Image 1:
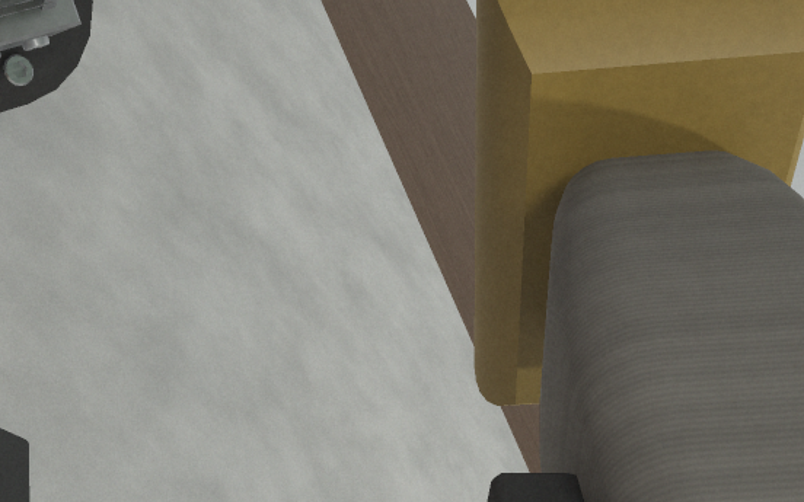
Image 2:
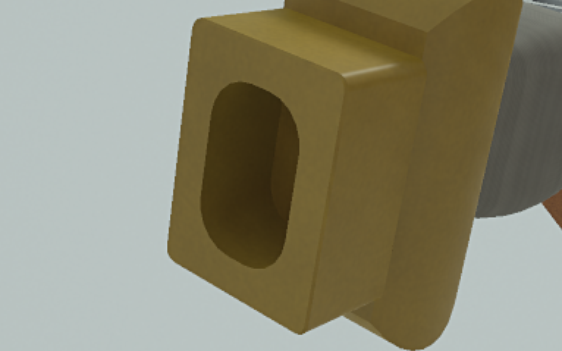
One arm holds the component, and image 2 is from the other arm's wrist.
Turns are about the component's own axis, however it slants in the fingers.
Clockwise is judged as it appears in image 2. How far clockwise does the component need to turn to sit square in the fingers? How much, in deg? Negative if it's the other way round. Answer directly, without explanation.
-6

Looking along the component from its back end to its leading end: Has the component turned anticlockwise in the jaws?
yes

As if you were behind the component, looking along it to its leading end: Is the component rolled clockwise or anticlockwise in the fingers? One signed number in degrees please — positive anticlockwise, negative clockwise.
6

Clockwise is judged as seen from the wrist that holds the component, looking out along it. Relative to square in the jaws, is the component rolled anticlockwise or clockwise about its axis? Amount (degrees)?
anticlockwise, 6°
